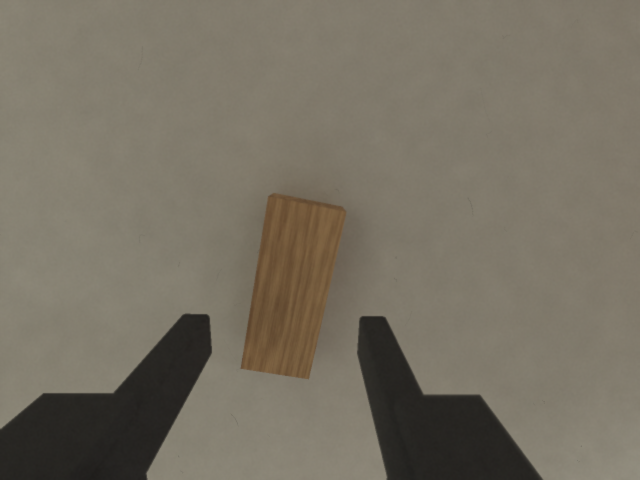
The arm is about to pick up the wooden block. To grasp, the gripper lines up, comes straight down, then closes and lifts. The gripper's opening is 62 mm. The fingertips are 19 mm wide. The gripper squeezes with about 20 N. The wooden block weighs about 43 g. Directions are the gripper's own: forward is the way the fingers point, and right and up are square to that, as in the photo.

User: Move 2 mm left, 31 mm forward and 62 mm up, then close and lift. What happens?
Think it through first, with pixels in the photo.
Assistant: Open fingertips: (222, 181) and (352, 184)
Their height above the table: 14 mm
Way in: clear.
The fingers overlap it by 6 mm from their tips.
They meet a corner or a slope.
That's too steep for friction to hold.
Answer: It slips out as the fingers close.
